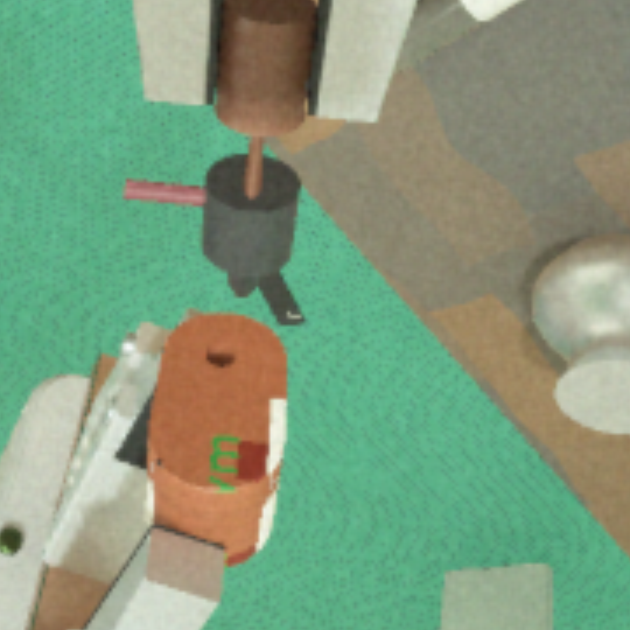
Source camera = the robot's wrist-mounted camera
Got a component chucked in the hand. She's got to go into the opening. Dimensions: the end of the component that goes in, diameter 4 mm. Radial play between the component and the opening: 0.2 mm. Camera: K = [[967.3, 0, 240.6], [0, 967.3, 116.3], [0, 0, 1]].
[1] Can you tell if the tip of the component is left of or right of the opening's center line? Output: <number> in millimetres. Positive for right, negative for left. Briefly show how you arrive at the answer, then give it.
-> Tip at [241, 293], opening at [221, 354]
Gap along the axis ≈ 11.7 mm
Pushed straight in, it lands at [235, 354]
Its miss has a component of 14.6 px right
Scale that way ≈ 7.23 px/mm
Offset = 14.6 / 7.23 = 2.0 mm
Answer: 2.0
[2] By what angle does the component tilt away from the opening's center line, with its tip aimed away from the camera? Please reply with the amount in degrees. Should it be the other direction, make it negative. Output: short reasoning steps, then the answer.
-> If it were straight, the component would be seen about 46° from end-on
It's seen about 46° from end-on
Its back end leans 46 - 46 = 0°
Answer: 0
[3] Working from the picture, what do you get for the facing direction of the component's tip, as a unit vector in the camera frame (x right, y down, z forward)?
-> [-0.07, 0.83, 0.55]
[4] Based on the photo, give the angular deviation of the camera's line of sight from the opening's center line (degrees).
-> 43°
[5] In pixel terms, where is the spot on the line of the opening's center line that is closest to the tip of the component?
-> [226, 292]
